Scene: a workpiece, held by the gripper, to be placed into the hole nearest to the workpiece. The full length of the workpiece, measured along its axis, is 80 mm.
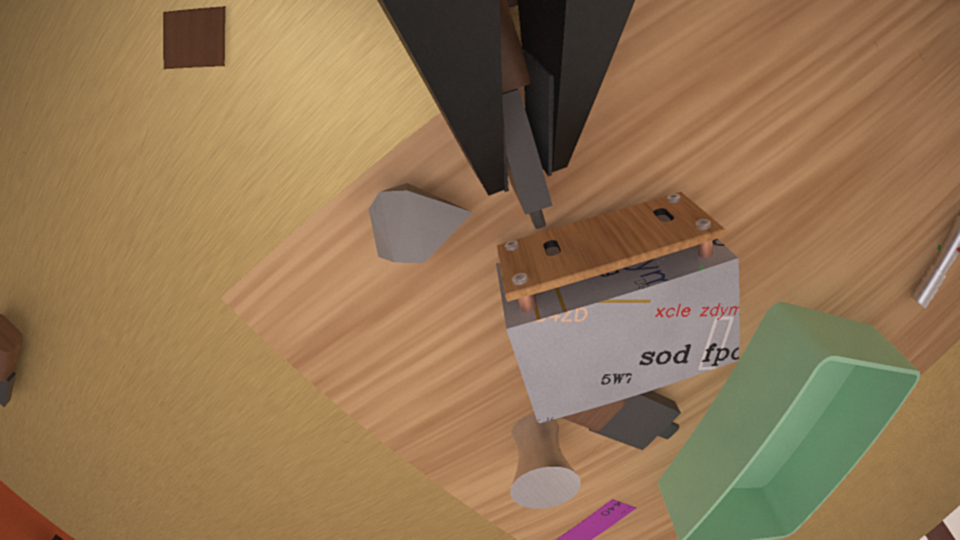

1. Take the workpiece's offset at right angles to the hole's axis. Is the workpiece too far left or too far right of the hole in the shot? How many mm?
Left, 2.1 mm
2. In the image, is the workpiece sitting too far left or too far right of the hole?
Left
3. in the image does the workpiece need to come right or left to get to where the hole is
right
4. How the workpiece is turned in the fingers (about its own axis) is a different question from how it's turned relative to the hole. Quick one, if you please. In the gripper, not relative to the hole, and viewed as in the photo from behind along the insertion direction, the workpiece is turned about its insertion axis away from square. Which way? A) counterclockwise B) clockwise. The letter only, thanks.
B
